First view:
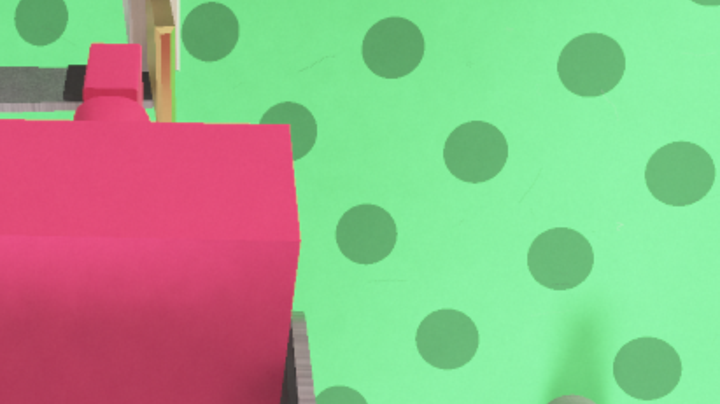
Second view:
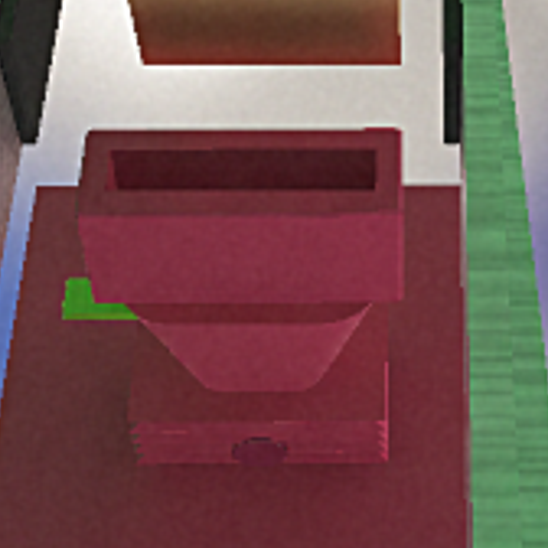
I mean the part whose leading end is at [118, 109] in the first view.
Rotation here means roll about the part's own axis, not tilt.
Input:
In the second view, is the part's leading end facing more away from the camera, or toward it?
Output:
toward
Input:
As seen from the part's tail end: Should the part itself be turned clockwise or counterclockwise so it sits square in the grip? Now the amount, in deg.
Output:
0 degrees
